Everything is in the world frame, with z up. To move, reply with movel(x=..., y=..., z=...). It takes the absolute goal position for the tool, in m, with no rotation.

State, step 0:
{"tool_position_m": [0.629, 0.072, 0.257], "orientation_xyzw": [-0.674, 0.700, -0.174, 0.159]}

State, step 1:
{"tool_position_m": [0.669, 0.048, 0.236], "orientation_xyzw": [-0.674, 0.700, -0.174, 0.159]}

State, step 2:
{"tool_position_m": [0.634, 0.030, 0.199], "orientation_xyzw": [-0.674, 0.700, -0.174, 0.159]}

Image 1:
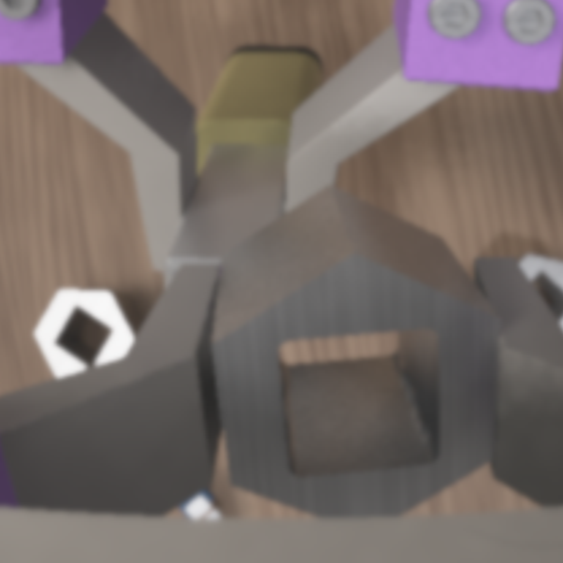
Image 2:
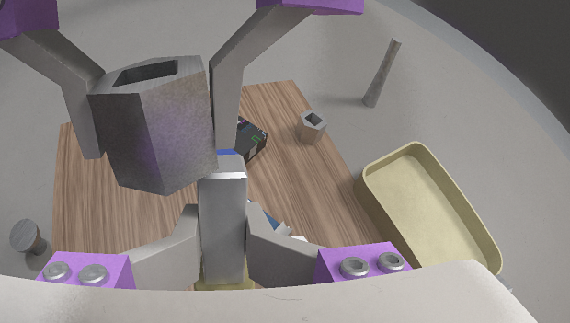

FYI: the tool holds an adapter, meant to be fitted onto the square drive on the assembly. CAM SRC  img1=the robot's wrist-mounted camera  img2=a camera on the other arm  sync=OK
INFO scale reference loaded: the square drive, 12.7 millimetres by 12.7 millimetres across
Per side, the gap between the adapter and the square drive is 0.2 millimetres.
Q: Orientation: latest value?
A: [-0.674, 0.700, -0.174, 0.159]
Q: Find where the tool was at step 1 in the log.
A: [0.669, 0.048, 0.236]
